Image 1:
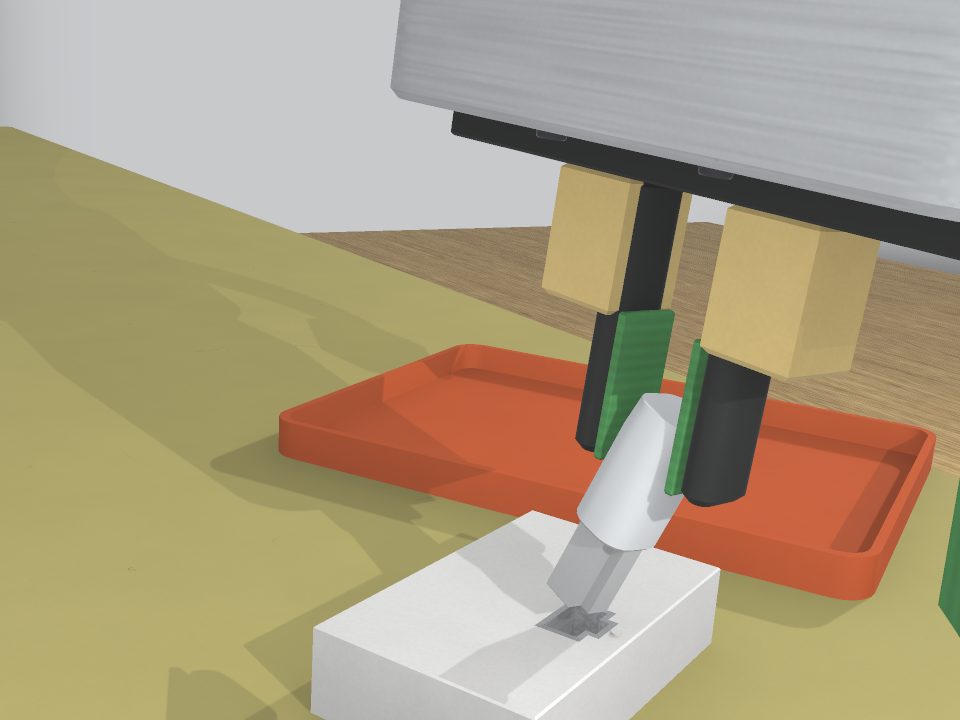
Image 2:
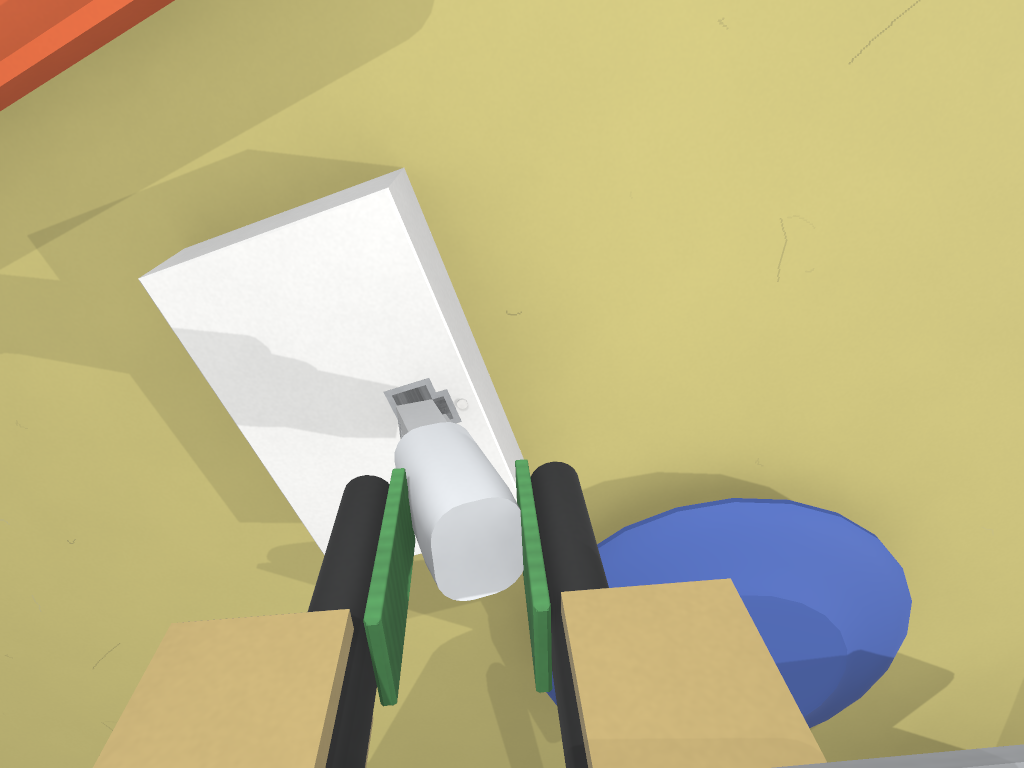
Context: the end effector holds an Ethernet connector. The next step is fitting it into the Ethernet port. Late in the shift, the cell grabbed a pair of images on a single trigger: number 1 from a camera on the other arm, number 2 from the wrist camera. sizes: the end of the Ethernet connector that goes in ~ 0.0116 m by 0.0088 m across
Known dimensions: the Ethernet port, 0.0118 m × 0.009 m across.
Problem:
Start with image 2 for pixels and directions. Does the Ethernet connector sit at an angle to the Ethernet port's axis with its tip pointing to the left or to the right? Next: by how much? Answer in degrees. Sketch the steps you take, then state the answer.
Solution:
Tip at (417,431)
30 mm back along its center line: (459,510)
If it were straight, that would be at (390,551)
The difference has a component of 57.7 px to the right
At about 7.18 px/mm, that's 57.7 / 7.18 = 8.0 mm
Its back end leans asin(8.0 / 30) = 15° that way, so its tip points to the left
Answer: left, 15°
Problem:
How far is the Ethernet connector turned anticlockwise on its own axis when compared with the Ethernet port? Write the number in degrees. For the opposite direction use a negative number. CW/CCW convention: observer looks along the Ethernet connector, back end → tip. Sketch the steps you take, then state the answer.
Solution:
Across its tip, its midline runs from (393,436) to (441,426)
Matched to the Ethernet port, that would run from (395,442) to (439,420)
So it's rolled about 17° clockwise
Answer: -17
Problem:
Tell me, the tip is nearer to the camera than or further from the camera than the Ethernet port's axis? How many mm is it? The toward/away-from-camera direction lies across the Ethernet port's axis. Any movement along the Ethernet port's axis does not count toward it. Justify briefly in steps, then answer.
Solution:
Image 2: tip at (417,431), Ethernet port at (421,415)
Image 1: tip at (578,593), Ethernet port at (576,619)
Let g be the gap along the axis, d the offset away from image 2's camera, and s the offset to the right in image 2
s ≈ 0.0 mm
In image 2 it looks 3.0 mm out along the axis: 0.55 g + 0.84 d = 3.0
In image 1 it looks 4.8 mm out along the axis: 0.89 g - 0.22 d - 0.39 s = 4.8
Solving: g = 5.4 mm, d = 0.0 mm
Answer: 0.0 mm
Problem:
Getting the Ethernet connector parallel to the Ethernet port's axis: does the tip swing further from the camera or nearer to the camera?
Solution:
nearer
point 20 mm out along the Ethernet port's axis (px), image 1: (585,518)
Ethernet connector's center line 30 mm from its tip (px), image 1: (653,461)
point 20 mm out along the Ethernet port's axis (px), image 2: (405,481)
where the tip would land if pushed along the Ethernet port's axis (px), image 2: (421,415)
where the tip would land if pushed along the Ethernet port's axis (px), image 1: (575,619)
